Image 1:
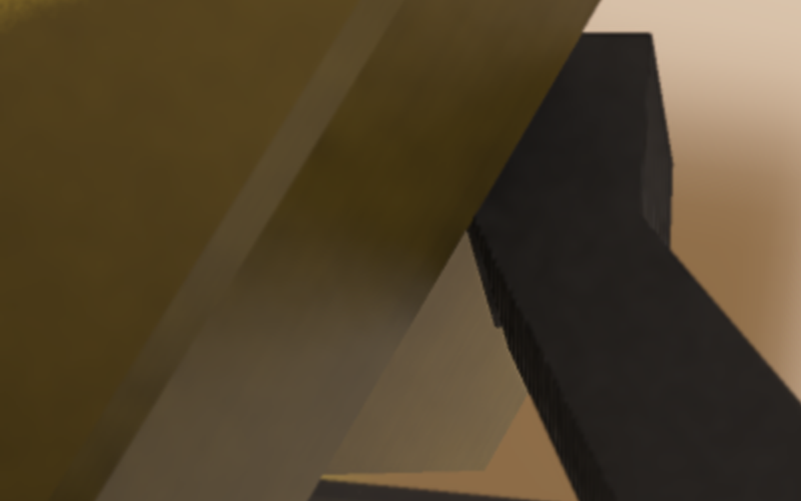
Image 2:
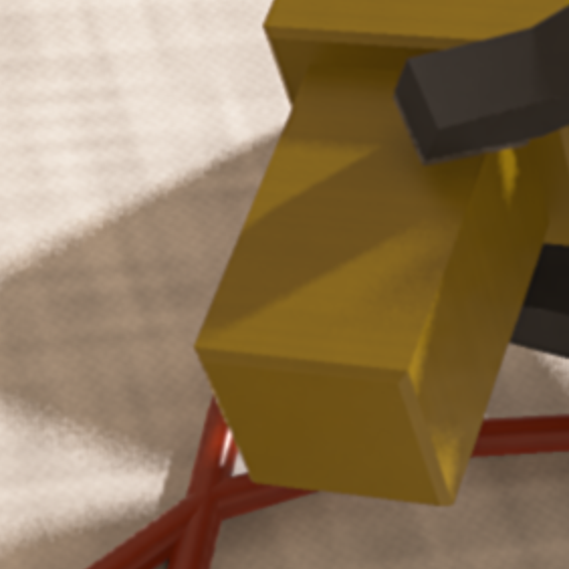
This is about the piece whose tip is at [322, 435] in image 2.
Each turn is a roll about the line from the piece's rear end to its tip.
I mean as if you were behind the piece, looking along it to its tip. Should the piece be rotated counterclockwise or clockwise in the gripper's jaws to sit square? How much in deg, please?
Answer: counterclockwise, 27°
